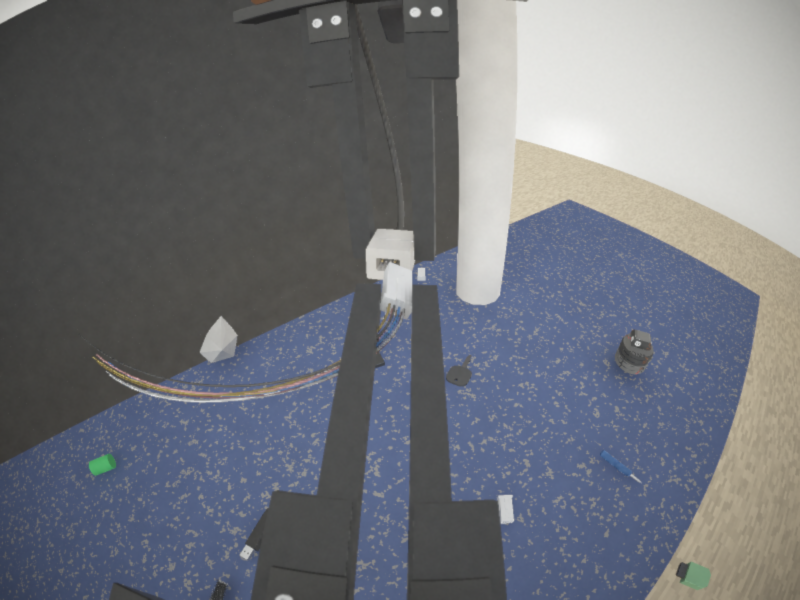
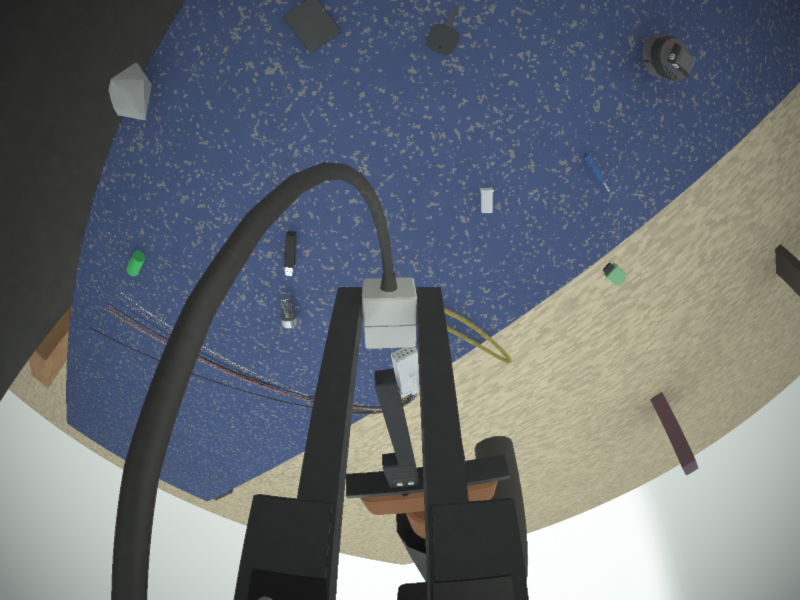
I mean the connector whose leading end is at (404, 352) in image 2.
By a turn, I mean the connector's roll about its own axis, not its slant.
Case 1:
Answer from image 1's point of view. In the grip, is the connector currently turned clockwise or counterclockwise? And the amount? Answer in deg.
24 degrees clockwise

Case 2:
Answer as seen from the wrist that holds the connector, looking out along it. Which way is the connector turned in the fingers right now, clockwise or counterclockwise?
clockwise

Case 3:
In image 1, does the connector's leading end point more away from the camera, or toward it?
away
